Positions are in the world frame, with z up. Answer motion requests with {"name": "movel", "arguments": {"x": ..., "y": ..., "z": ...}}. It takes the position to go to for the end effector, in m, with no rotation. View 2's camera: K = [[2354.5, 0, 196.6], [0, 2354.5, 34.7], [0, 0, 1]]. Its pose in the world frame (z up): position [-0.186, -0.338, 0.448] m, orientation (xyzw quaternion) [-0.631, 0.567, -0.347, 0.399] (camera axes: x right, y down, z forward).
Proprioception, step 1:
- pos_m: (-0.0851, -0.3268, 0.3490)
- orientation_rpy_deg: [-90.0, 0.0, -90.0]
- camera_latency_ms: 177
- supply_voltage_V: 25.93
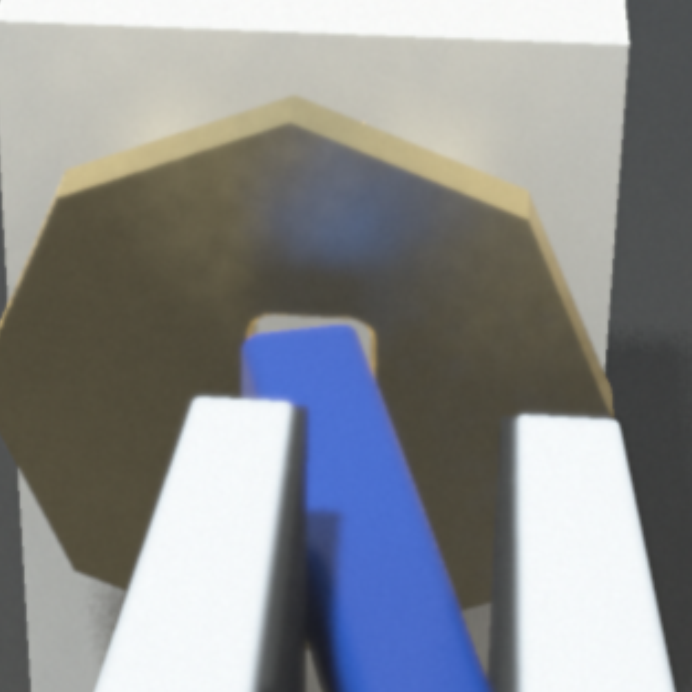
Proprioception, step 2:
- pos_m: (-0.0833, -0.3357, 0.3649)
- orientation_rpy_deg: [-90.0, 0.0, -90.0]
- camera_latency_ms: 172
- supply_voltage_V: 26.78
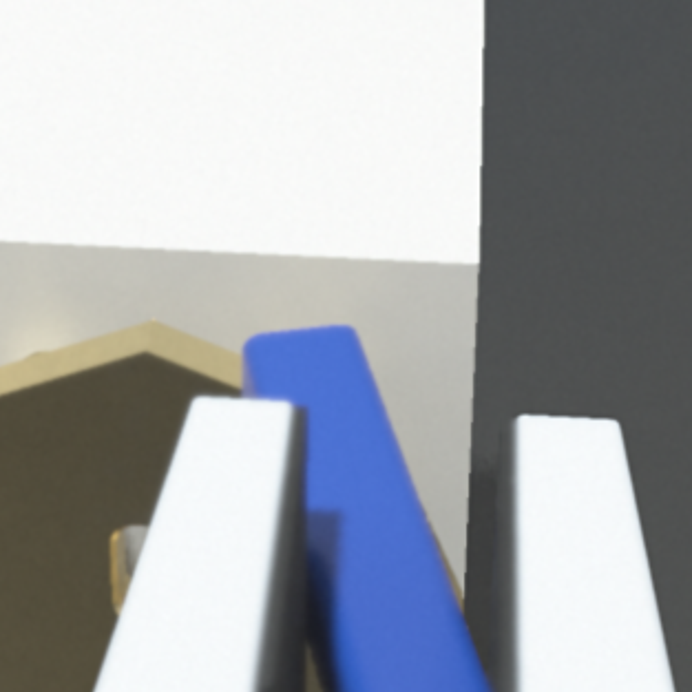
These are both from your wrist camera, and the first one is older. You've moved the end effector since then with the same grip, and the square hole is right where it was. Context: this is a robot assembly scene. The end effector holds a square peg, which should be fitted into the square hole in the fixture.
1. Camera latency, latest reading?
172 ms
